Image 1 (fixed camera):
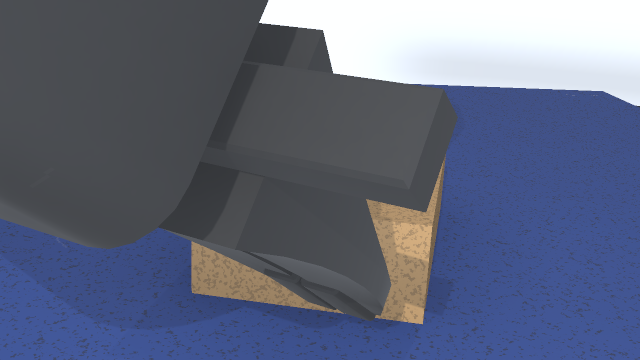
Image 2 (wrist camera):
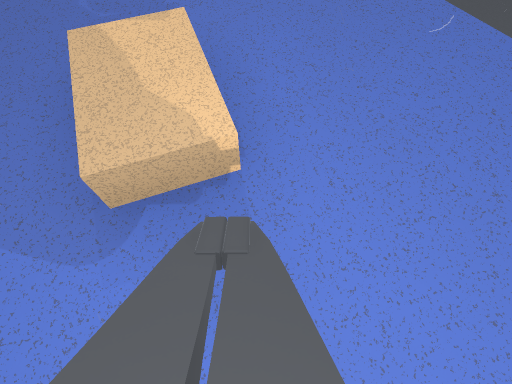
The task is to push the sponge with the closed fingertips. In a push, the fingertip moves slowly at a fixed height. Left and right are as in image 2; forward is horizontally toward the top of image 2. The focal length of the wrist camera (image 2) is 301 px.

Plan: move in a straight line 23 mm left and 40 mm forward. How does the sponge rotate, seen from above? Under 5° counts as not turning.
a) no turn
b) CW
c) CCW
a
